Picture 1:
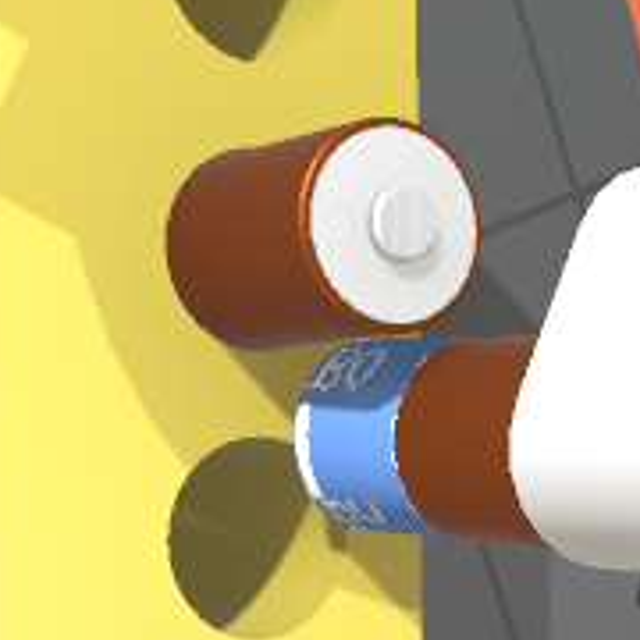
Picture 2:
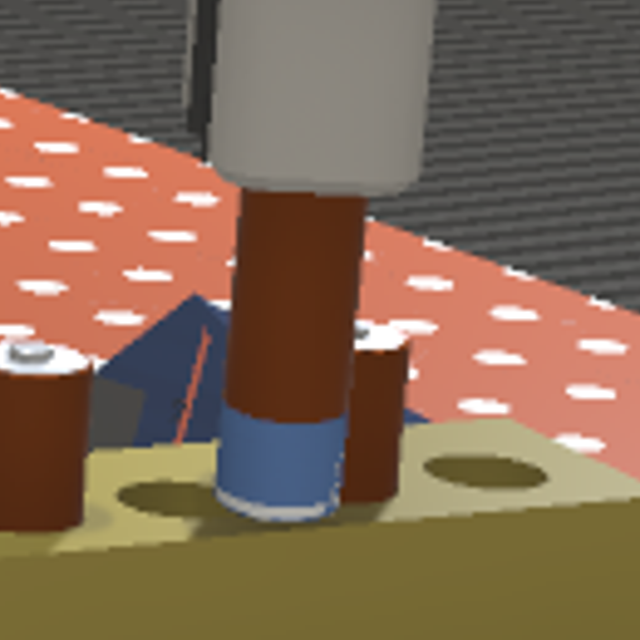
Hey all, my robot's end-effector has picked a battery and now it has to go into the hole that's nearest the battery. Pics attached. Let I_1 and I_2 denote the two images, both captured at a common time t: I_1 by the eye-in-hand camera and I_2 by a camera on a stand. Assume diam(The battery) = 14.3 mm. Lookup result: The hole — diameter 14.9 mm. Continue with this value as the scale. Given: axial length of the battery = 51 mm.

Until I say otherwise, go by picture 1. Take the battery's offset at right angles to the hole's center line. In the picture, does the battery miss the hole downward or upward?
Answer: It misses upward in the picture.

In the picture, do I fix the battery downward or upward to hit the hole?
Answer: Fix it downward in the picture.

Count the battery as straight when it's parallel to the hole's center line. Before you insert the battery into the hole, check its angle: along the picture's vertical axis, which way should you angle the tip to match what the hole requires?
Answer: Down

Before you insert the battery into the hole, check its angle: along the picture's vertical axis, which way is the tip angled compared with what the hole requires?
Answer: Up

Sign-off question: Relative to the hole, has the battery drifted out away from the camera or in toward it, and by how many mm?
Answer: Out away from the camera, 8.3 mm

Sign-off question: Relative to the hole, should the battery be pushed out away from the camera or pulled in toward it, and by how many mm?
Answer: In toward the camera, 8.3 mm

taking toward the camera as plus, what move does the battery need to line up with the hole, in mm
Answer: +8.3 mm

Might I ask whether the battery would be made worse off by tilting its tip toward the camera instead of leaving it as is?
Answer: Yes

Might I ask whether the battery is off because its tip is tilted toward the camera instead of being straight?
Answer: Yes
